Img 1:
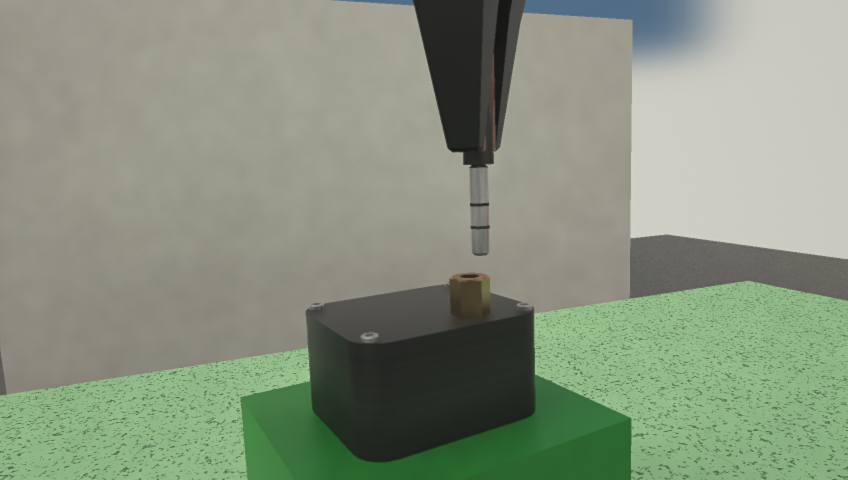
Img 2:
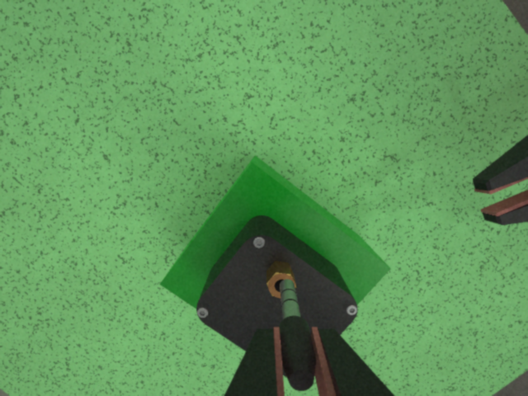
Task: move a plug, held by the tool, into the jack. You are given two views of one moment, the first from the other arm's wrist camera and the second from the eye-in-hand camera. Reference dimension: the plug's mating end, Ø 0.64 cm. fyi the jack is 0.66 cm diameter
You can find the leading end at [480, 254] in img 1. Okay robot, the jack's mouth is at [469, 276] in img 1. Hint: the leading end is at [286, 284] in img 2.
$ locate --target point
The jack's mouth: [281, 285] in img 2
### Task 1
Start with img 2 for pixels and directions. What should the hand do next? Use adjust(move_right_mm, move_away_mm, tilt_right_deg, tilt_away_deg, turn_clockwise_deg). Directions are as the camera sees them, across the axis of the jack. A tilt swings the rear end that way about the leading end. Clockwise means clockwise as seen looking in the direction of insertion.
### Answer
adjust(-2.4, 4.5, 0, 0, 0)
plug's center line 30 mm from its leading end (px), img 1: [478, 164]
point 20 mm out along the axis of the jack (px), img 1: [467, 218]
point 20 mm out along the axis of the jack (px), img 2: [284, 311]
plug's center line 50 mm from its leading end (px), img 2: [301, 377]
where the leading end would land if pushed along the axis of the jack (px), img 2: [285, 276]
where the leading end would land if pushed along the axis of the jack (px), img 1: [481, 277]
